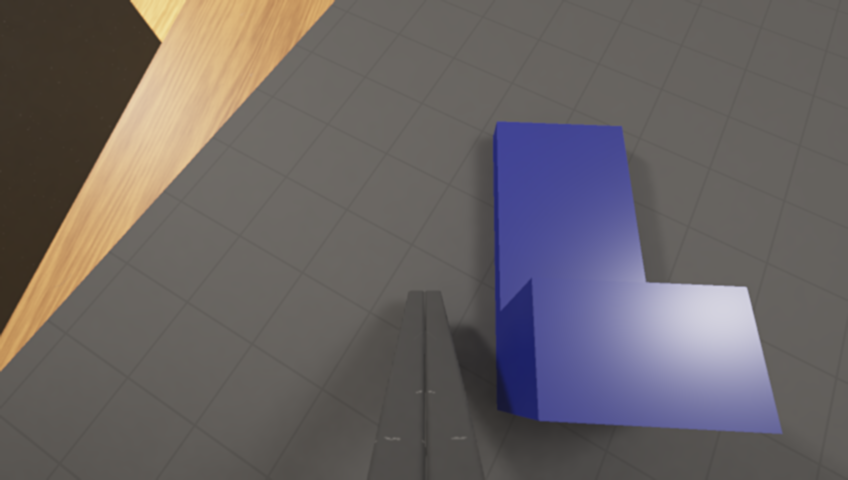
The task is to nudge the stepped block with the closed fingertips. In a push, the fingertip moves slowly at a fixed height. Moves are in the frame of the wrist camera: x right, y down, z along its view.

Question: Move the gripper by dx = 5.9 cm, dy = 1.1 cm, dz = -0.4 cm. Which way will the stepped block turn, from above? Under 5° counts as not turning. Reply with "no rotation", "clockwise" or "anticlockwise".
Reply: anticlockwise

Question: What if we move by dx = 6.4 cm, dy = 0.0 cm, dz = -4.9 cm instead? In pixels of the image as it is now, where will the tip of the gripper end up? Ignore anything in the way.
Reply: (711, 333)
